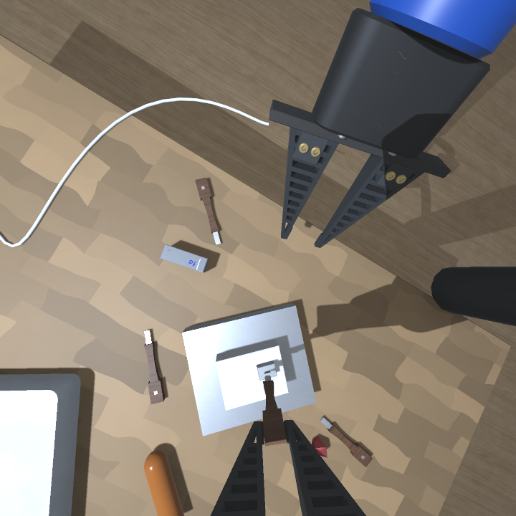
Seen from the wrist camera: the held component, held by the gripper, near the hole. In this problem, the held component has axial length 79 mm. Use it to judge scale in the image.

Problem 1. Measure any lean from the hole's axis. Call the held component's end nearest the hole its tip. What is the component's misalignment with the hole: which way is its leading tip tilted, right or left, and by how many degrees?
Right, 5.9 degrees
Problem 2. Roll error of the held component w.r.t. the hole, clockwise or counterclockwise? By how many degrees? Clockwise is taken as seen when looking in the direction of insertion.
Hard to tell from this view: probably between 24.0° clockwise and 16.0° counterclockwise. A closer look or another angle would help.
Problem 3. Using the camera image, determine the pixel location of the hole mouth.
(267, 372)
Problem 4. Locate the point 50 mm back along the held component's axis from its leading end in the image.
(271, 409)
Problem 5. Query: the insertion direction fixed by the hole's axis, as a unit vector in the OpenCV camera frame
[-0.12, 0.04, 0.99]
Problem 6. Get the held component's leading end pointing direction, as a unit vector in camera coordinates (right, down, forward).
[-0.02, 0.02, 1.00]
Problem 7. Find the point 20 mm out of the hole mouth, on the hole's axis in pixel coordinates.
(270, 381)
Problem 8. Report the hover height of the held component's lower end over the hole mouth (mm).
8 mm
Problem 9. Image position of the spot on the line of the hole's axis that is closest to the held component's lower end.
(268, 376)
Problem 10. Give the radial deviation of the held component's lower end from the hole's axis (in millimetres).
1 mm
